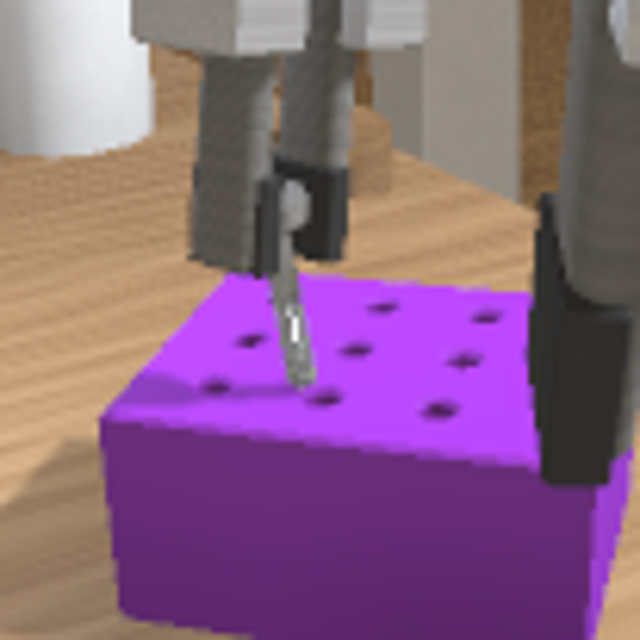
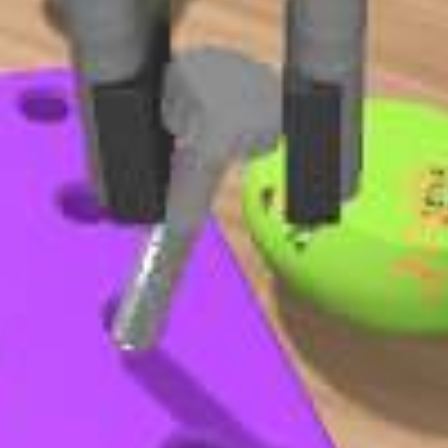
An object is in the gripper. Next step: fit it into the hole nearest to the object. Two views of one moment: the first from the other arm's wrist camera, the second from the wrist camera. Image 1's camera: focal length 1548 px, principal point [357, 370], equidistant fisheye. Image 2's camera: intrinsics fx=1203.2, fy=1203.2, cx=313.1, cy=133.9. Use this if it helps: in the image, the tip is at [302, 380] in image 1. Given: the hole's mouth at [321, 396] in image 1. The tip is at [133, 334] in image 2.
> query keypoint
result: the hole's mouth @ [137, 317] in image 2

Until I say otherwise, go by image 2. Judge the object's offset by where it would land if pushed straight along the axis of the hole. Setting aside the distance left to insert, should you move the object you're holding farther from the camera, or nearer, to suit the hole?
Farther

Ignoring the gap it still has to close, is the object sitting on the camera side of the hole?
Yes

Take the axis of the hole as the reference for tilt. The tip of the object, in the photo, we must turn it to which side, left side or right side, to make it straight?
right

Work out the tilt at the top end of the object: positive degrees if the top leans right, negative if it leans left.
+10°
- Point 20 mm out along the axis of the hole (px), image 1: [317, 303]
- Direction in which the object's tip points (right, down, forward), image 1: [0.14, 0.83, 0.55]
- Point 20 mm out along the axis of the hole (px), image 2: [151, 203]
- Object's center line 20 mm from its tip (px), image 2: [177, 224]
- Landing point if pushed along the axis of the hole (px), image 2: [131, 345]
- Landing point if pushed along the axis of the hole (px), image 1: [303, 389]
